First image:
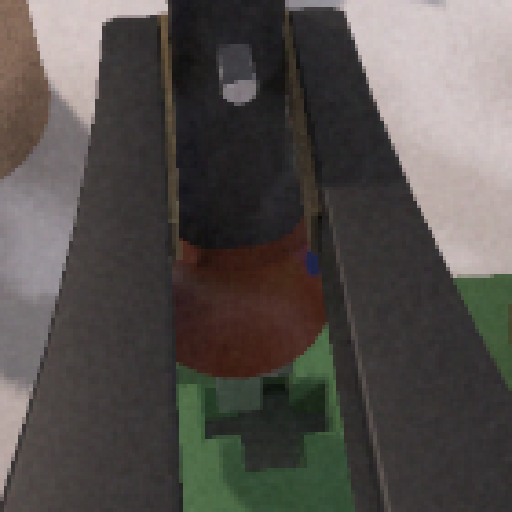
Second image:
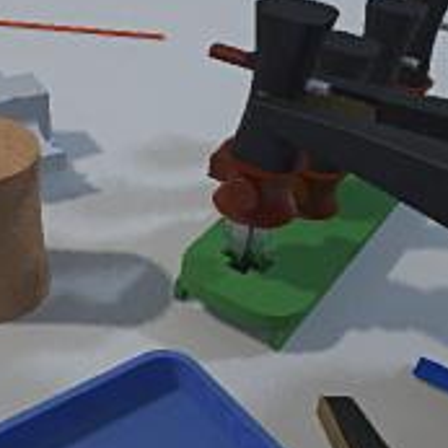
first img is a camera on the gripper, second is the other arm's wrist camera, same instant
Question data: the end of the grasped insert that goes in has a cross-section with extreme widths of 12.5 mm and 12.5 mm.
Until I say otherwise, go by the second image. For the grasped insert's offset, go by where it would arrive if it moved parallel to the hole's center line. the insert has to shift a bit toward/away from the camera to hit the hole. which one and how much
away, 3.5 mm

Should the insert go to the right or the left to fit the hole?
It should go to the right.

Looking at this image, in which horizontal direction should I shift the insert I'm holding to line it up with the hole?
To the right.

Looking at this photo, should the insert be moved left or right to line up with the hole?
It should be moved right.
